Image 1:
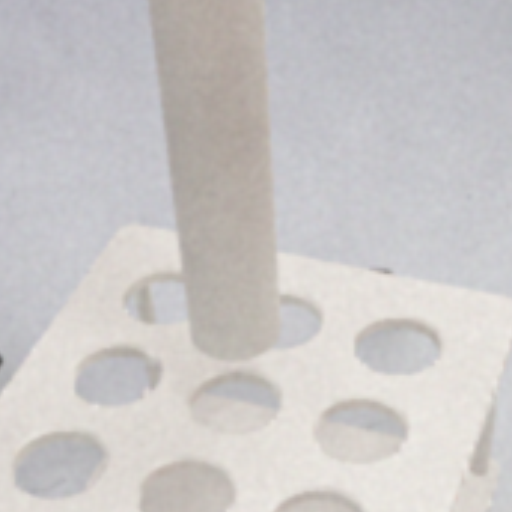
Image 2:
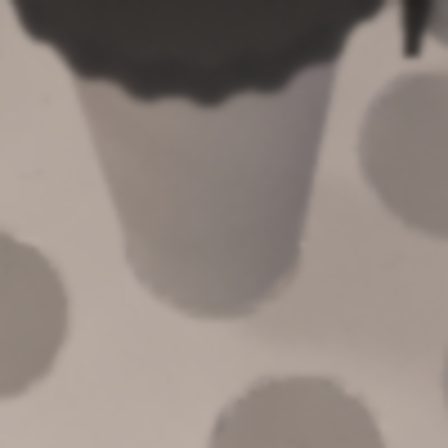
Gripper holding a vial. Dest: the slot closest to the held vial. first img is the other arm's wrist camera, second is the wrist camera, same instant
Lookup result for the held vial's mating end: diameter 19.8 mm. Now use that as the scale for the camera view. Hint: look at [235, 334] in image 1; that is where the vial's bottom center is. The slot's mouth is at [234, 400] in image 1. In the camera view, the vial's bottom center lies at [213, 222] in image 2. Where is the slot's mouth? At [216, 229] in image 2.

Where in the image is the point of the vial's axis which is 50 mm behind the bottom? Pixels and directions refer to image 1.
[217, 122]
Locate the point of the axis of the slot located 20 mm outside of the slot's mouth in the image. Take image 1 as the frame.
[228, 331]
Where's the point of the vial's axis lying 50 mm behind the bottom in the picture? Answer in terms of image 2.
[208, 130]
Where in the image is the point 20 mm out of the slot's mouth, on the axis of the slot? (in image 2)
[214, 200]
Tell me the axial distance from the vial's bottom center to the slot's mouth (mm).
17.9 mm
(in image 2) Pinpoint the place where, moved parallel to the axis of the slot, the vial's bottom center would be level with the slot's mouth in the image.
[214, 246]
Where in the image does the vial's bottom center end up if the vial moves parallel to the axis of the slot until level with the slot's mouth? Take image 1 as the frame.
[241, 395]
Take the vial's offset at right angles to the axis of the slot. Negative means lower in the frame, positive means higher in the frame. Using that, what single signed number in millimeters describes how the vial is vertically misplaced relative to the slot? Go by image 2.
-2.1 mm
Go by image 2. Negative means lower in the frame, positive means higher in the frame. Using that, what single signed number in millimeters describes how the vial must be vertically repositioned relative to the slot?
+2.1 mm
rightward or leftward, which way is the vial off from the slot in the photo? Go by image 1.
rightward
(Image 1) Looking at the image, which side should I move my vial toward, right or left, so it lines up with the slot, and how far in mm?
Left, 1.6 mm
